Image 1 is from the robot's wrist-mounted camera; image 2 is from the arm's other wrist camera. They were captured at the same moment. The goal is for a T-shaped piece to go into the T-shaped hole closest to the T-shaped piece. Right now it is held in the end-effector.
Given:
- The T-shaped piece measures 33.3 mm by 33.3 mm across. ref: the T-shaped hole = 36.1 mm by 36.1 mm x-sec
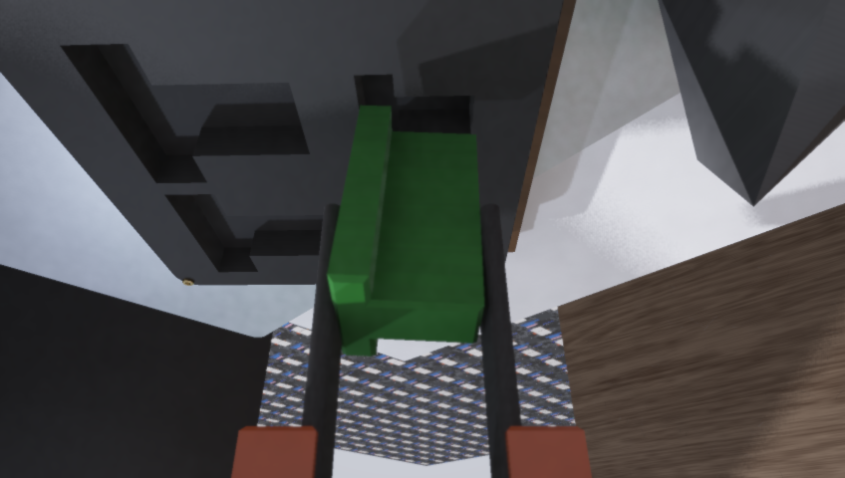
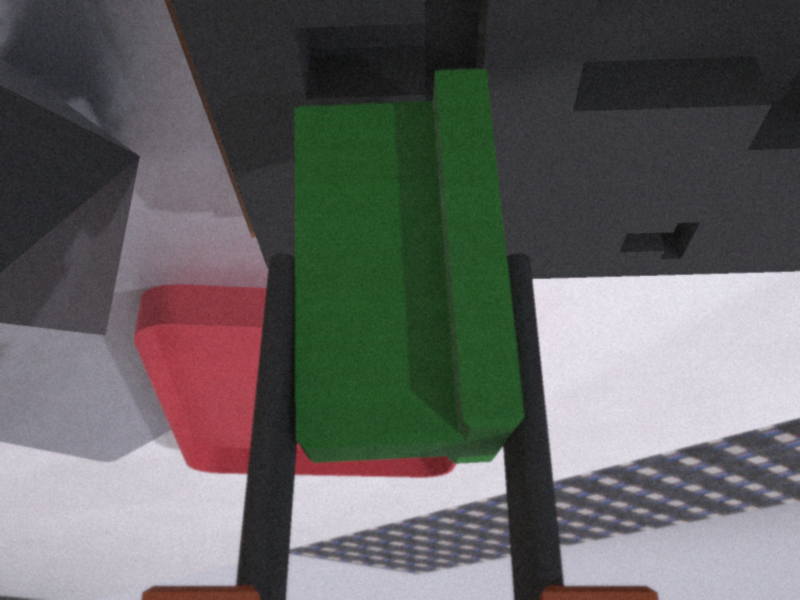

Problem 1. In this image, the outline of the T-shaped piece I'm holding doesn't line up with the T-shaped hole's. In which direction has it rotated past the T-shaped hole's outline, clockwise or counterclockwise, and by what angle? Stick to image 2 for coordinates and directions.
Clockwise, 2°.
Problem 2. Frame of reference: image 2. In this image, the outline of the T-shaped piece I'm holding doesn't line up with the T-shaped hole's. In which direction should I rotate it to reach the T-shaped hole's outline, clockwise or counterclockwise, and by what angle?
Counterclockwise, 2°.
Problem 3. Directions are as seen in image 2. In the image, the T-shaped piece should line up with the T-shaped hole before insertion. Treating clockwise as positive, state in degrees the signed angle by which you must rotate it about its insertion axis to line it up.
-2°
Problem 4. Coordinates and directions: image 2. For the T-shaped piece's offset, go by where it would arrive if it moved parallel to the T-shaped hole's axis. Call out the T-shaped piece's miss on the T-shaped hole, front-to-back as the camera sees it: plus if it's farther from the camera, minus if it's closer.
+1 mm
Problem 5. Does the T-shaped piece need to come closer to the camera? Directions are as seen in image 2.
Yes.
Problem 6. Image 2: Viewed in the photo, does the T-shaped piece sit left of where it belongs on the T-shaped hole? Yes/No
Yes
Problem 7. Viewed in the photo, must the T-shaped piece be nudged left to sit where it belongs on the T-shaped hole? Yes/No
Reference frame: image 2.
No
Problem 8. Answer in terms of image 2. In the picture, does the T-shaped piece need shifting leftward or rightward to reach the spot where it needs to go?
It needs shifting rightward.
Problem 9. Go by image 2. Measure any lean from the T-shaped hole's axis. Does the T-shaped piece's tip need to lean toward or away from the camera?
It needs to lean away from the camera.
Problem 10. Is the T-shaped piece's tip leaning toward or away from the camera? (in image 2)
It's leaning toward the camera.
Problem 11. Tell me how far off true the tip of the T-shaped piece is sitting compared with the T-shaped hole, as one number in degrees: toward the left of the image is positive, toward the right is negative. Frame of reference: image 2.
2°
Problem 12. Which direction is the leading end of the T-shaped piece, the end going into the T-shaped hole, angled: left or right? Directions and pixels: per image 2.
left
